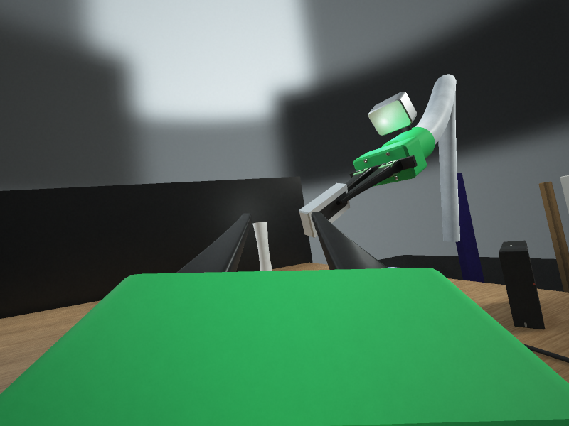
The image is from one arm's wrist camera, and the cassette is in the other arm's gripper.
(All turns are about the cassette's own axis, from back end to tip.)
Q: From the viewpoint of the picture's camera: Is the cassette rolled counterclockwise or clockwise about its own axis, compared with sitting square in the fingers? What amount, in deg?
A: Clockwise, 18°
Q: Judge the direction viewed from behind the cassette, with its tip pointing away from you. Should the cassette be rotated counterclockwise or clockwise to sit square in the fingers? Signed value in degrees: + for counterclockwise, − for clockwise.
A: -18
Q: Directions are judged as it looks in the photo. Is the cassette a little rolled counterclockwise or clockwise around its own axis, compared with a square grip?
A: Clockwise
